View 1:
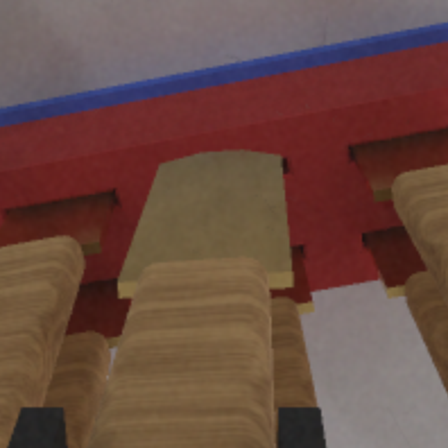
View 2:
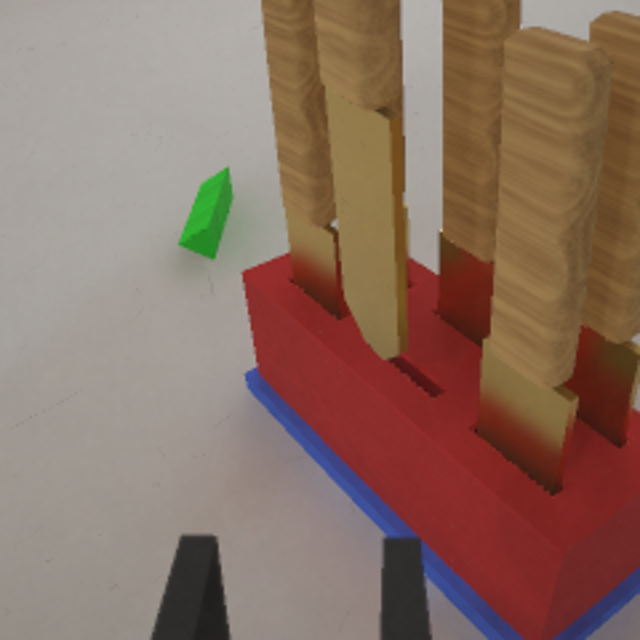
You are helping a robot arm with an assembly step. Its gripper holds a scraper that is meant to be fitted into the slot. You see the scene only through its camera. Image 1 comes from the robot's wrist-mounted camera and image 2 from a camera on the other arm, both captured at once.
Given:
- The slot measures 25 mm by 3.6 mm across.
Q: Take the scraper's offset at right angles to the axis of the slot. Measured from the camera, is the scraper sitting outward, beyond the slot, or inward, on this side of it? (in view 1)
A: Inward
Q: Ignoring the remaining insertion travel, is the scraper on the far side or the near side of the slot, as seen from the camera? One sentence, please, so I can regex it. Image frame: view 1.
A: It is on the near side.
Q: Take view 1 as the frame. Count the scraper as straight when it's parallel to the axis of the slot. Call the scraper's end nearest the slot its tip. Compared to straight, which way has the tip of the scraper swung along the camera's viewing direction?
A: Away from the camera
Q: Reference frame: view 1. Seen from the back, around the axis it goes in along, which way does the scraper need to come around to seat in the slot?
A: Counterclockwise
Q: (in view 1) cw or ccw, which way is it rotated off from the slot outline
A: cw
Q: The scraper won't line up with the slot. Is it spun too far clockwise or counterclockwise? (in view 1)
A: It's spun 6° too far clockwise.
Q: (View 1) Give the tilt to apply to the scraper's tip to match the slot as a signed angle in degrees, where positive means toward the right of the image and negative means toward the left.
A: -3°
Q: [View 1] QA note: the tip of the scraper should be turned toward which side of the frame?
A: Left
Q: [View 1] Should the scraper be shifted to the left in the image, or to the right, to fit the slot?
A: It should be shifted to the right.
